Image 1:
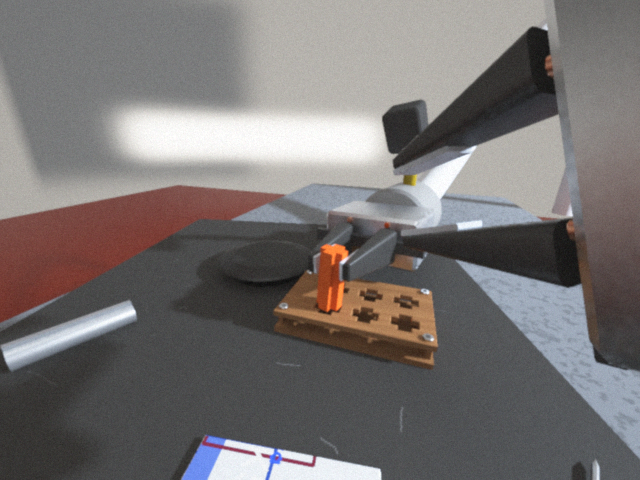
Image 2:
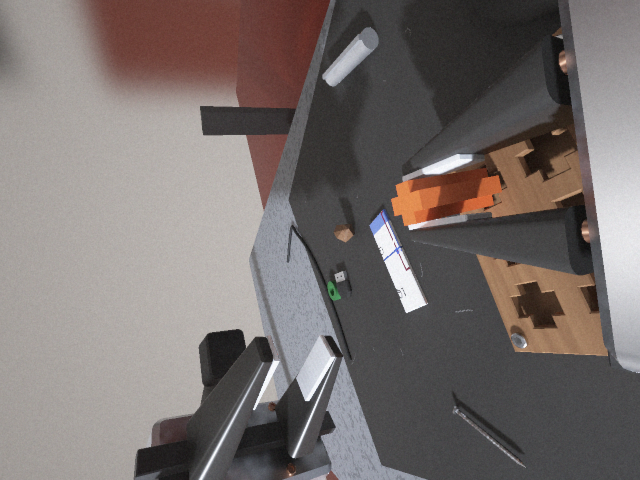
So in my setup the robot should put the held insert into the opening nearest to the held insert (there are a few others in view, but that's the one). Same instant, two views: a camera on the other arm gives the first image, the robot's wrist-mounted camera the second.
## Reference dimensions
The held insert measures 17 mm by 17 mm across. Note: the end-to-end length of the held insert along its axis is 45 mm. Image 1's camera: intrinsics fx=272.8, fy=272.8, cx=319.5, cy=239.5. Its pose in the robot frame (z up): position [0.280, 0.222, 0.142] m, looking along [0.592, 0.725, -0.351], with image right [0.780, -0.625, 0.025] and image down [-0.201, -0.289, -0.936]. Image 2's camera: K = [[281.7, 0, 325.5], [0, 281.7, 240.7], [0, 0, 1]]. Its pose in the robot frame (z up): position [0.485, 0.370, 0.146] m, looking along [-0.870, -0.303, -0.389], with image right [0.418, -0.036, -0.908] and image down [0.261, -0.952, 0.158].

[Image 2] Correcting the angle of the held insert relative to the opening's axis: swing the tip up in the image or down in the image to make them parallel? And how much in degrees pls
down, 3°
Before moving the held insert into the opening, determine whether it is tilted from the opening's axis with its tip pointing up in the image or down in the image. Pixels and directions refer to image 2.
up
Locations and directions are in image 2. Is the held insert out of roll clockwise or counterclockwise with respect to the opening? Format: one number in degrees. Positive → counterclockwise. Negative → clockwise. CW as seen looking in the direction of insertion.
-15
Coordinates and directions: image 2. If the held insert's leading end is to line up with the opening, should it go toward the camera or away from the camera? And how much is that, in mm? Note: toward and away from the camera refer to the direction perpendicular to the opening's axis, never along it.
away, 0.7 mm
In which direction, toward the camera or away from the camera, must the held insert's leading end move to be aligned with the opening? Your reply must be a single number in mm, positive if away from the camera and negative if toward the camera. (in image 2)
0.7
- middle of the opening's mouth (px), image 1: (327, 306)
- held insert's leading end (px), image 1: (328, 304)
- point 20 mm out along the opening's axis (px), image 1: (328, 282)
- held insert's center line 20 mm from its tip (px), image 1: (331, 280)
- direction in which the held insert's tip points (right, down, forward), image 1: [-0.07, 0.92, 0.38]
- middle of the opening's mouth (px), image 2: (483, 187)
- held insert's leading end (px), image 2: (482, 188)
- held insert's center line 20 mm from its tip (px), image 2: (451, 194)
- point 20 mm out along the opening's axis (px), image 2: (452, 191)
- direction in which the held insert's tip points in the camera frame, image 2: [0.90, -0.21, 0.39]
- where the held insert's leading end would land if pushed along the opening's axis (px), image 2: (485, 187)
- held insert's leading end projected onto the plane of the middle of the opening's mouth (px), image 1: (328, 306)
